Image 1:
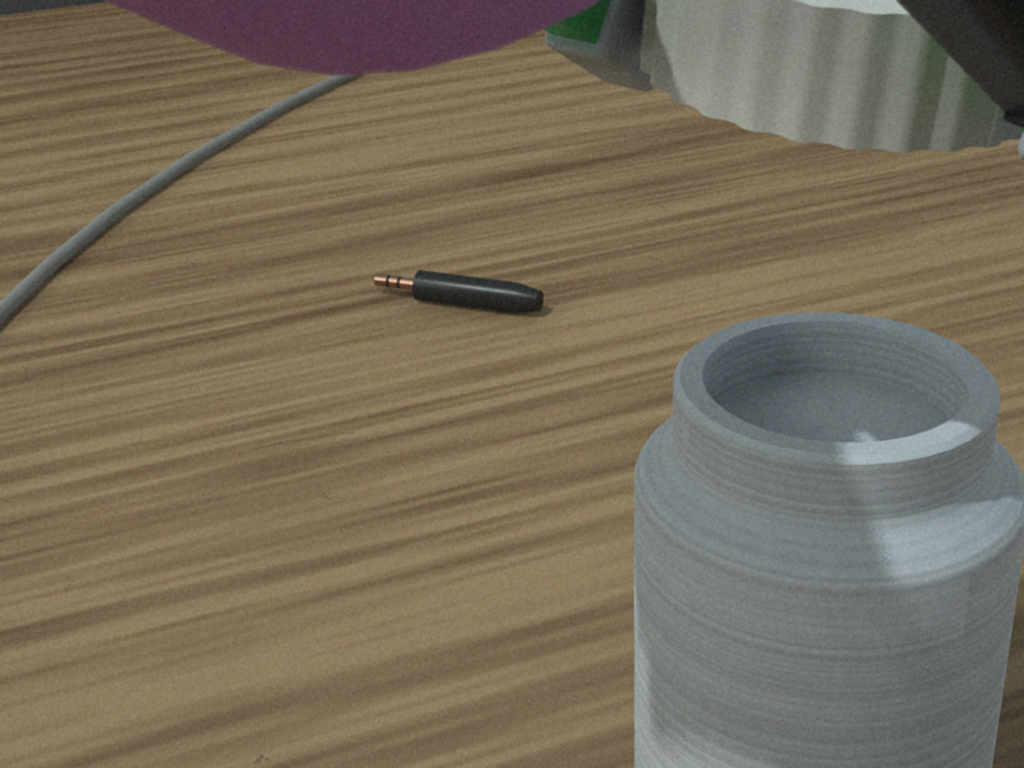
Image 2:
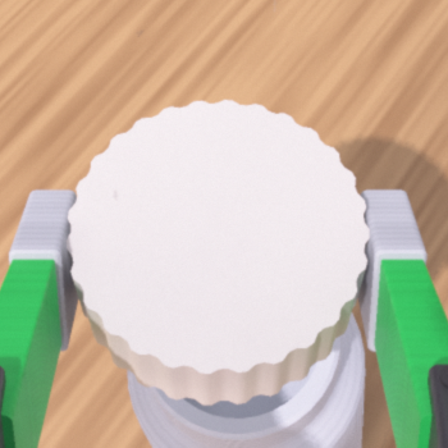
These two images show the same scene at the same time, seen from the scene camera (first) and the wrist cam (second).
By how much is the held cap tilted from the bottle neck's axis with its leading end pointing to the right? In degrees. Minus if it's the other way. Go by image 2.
-6
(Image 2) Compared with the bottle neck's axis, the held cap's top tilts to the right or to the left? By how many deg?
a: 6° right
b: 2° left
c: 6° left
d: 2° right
a
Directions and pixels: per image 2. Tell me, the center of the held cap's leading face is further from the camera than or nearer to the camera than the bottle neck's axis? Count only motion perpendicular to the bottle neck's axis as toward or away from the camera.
Nearer
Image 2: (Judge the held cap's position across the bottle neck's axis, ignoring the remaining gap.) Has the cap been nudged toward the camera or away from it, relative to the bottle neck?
Toward it
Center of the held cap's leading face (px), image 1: [845, 75]
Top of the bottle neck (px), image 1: [833, 377]
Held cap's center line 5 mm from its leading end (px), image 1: [852, 35]
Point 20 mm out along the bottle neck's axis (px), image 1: [843, 242]
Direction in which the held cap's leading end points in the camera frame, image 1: [-0.05, 0.86, 0.51]
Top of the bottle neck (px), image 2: [238, 333]
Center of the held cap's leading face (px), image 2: [218, 262]
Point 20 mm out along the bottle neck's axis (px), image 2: [230, 296]
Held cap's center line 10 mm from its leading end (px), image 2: [218, 237]
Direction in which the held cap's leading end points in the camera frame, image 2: [0.00, 0.61, 0.79]
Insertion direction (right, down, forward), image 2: [0.10, 0.61, 0.79]
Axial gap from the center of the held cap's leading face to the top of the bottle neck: 44 mm
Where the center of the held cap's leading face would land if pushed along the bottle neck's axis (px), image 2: [239, 350]
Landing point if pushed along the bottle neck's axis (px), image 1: [824, 388]
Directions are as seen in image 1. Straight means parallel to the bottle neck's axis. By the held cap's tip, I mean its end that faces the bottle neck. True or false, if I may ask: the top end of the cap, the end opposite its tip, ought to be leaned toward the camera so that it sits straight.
False
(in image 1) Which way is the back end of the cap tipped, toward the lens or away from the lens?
Toward the lens
